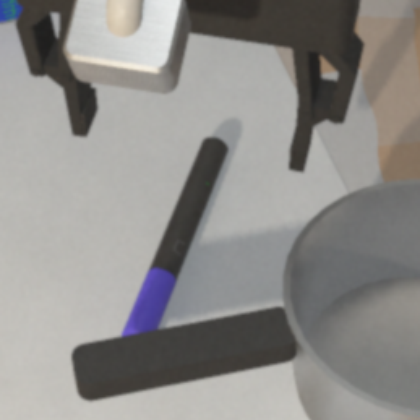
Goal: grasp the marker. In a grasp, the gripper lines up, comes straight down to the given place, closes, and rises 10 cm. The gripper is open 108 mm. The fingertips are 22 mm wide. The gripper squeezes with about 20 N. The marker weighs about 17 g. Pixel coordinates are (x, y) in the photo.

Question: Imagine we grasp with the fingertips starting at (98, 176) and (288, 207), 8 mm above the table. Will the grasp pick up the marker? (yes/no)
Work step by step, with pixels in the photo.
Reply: Way in: clear.
The fingers overlap it by 8 mm from their tips.
Width at the pads: 16 mm
Once gripped, the pads press on it about 5° from head-on.
Weight: about 17 g
Center of mass: (178, 237), 34 mm horizontally from the middle of where it's gripped
The pads can hold that.
Answer: yes
